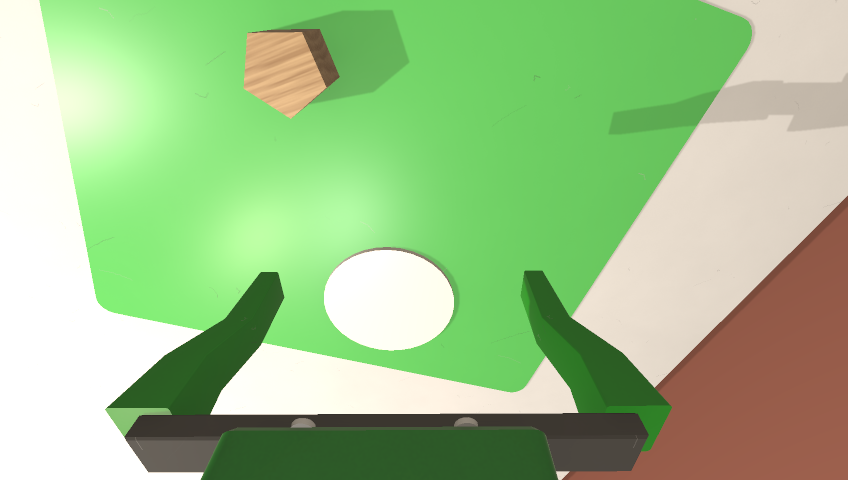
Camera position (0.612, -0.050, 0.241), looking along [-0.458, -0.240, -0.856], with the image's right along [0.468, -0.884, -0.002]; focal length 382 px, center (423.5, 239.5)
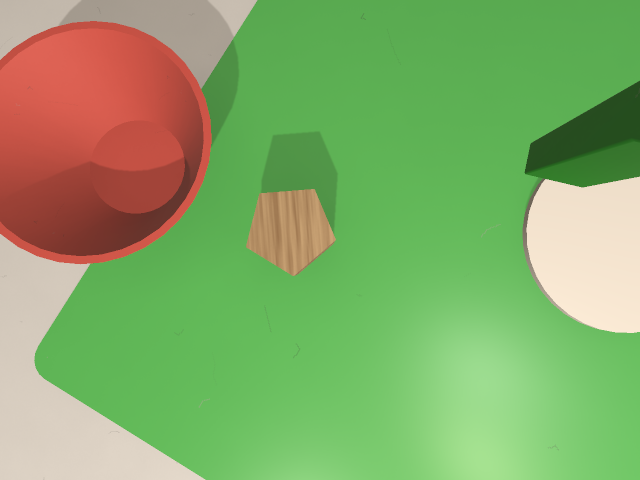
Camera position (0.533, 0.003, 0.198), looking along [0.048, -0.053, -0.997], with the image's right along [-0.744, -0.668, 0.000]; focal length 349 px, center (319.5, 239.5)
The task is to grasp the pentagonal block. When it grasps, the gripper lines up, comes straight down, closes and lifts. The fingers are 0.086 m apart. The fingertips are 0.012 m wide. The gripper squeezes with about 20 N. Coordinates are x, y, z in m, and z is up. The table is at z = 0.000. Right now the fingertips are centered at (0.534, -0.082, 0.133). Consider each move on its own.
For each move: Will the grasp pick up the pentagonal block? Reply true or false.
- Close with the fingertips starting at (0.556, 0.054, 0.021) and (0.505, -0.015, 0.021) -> false
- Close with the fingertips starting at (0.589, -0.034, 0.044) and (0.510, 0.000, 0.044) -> false
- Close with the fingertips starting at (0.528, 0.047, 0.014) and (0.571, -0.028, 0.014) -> true
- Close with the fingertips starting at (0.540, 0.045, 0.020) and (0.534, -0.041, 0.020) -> true
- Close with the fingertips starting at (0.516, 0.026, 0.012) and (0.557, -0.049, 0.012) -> false
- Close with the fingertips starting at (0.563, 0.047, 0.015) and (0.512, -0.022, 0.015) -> false
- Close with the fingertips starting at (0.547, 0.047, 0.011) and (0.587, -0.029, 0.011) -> true
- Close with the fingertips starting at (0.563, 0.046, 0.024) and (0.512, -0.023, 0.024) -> false
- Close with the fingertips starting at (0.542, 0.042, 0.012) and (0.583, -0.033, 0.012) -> true
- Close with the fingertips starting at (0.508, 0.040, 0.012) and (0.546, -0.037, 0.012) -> false
